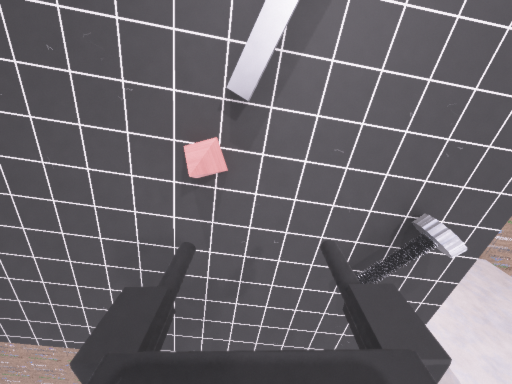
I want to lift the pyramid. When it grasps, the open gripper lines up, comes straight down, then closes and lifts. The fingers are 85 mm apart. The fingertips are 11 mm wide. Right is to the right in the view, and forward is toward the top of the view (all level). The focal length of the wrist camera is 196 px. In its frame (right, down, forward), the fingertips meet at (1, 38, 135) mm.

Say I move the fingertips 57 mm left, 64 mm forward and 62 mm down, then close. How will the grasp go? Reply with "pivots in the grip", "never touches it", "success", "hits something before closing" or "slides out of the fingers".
never touches it

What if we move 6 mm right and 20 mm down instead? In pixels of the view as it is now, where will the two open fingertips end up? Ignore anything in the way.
(211, 231) and (320, 229)

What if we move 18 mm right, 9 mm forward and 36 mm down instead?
(228, 211) and (329, 209)
